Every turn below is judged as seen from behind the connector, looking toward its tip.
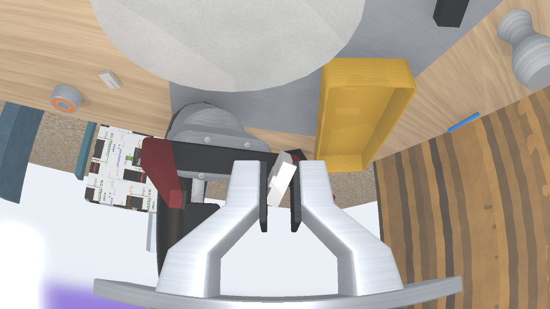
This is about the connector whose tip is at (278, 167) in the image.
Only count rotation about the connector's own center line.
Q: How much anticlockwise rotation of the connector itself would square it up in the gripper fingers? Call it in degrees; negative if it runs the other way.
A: +23
